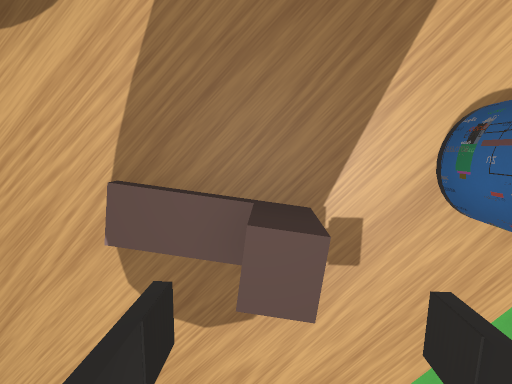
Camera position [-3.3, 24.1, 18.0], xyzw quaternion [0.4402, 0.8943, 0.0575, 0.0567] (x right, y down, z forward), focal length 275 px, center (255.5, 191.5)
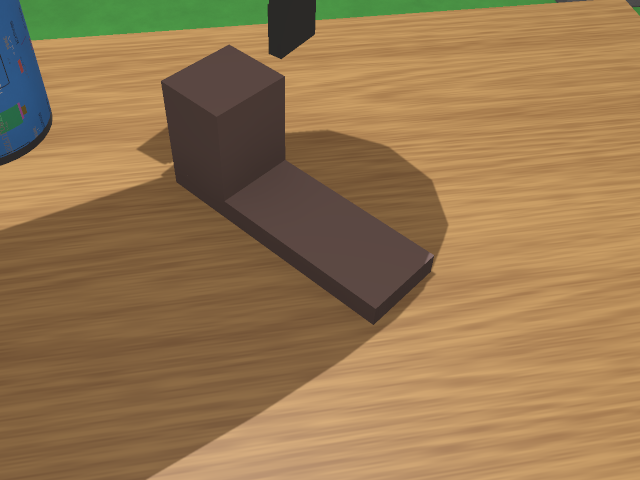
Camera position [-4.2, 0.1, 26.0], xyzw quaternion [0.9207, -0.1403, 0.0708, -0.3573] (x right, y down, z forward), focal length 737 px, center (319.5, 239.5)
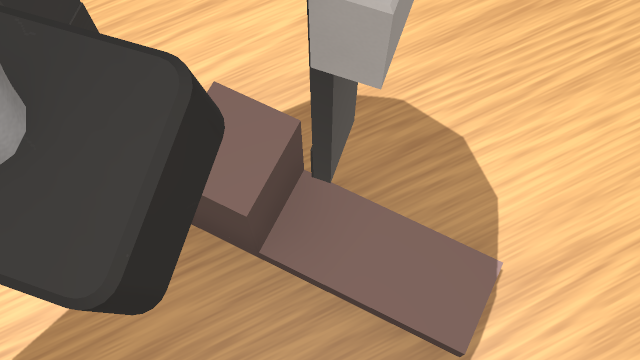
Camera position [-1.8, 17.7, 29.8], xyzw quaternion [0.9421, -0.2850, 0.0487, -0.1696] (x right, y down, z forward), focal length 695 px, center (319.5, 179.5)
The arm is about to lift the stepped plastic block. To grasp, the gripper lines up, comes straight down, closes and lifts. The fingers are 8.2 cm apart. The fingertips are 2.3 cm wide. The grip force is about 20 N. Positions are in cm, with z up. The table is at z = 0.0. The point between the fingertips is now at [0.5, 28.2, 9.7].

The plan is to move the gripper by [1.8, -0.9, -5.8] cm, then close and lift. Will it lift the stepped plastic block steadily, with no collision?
Yes

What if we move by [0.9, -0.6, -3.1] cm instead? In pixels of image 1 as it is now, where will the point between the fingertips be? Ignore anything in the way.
[267, 282]

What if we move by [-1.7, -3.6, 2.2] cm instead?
[229, 235]
